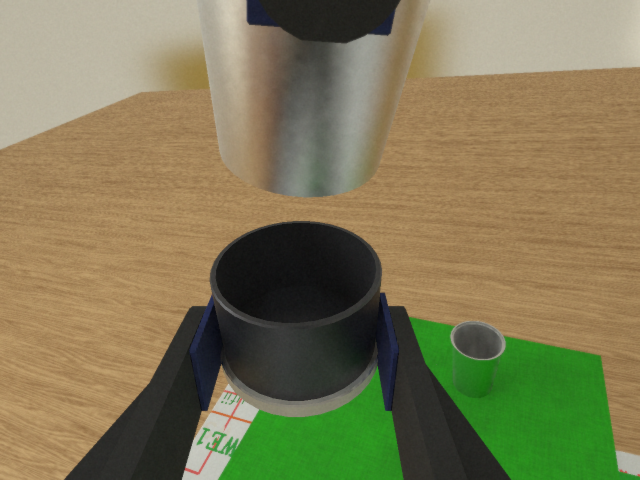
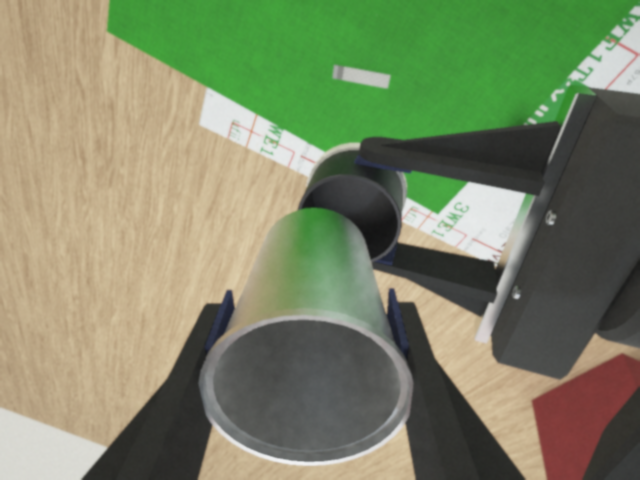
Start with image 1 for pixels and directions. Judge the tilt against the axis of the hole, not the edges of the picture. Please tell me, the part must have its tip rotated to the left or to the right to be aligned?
To the right.
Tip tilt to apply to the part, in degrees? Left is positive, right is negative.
-6°
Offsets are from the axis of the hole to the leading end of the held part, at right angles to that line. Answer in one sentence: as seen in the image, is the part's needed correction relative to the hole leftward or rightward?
Its needed correction is leftward.
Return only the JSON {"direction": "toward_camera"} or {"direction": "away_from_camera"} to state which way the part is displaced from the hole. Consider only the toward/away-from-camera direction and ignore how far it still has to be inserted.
{"direction": "away_from_camera"}
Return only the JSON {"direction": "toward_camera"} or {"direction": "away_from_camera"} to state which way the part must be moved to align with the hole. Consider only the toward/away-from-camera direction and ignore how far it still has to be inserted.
{"direction": "toward_camera"}
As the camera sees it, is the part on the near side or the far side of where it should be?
the far side
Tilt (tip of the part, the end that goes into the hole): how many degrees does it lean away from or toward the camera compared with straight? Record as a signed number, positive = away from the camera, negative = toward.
10°
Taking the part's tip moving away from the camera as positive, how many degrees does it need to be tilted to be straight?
-10°
